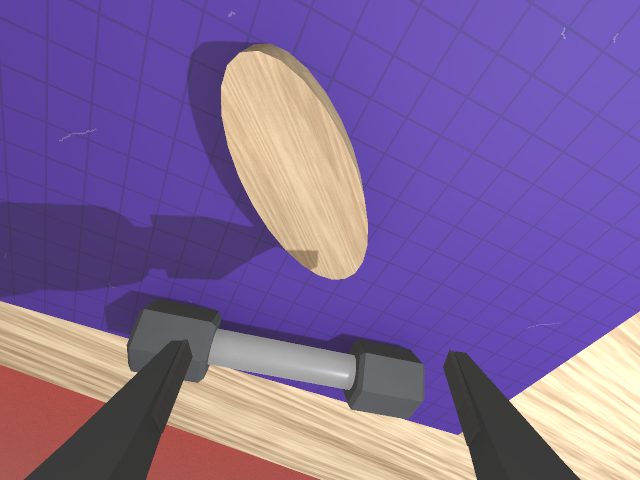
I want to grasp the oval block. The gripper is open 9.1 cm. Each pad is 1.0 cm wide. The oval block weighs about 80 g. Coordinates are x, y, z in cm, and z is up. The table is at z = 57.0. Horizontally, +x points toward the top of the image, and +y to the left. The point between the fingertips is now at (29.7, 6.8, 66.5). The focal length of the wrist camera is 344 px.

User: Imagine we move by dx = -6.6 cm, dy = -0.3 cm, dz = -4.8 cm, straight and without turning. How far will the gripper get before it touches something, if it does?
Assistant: All the way

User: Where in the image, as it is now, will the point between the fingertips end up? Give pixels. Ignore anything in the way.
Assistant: (326, 355)

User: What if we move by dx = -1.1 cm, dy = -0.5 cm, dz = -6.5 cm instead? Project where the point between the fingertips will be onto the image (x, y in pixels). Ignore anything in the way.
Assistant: (331, 262)

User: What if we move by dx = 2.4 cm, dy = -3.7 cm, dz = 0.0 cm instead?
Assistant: (435, 307)

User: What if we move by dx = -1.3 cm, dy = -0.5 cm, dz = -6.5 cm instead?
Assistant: (330, 265)

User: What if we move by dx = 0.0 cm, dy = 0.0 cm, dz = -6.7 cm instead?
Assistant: (322, 244)
